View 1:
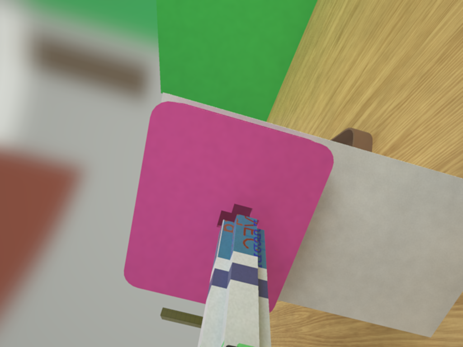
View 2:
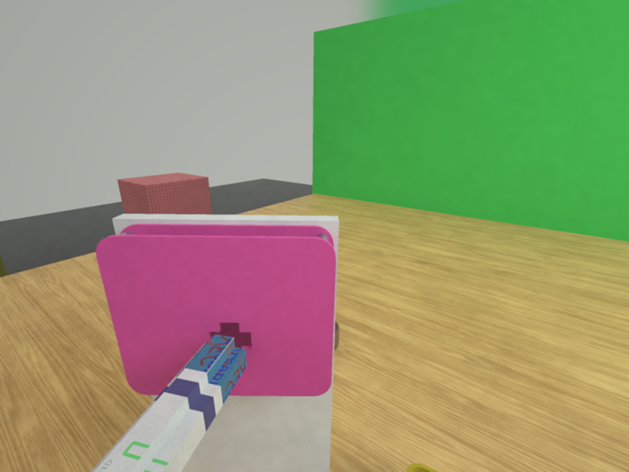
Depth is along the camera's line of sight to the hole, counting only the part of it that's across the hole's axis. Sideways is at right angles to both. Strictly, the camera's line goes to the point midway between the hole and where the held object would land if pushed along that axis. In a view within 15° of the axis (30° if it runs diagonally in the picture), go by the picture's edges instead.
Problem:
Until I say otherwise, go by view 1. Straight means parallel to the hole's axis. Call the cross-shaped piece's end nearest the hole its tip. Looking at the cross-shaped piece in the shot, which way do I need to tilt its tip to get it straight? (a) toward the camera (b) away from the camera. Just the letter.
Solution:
b
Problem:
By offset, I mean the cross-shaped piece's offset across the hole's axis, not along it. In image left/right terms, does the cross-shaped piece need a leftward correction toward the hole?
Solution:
Yes
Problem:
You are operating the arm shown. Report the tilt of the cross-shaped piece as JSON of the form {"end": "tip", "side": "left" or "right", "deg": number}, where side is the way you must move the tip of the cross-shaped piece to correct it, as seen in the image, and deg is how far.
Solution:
{"end": "tip", "side": "left", "deg": 4}
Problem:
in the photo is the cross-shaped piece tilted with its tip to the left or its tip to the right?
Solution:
right
